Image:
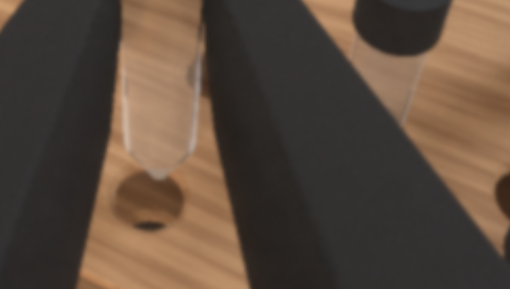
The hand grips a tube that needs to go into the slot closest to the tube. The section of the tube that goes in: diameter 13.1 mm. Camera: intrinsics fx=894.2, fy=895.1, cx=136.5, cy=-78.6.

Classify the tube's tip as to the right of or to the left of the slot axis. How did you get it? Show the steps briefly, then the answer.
Tip at (159, 171), slot at (149, 194)
Gap along the axis ≈ 5.8 mm
Pushed straight in, it lands at (159, 187)
Its miss has a component of 10.1 px to the right
Scale that way ≈ 5.12 px/mm
Offset = 10.1 / 5.12 = 2.0 mm
Answer: Right
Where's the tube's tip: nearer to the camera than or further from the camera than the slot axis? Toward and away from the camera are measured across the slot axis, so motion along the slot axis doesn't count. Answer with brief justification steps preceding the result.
Tip at (159, 171), slot at (149, 194)
Gap along the axis ≈ 5.8 mm
Pushed straight in, it lands at (159, 187)
Its miss has a component of 7.2 px further from the camera
Scale that way ≈ 4.64 px/mm
Offset = 7.2 / 4.64 = 1.6 mm
Answer: Further
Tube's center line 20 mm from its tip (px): (160, 110)
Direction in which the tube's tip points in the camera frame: [0.01, 0.73, 0.69]
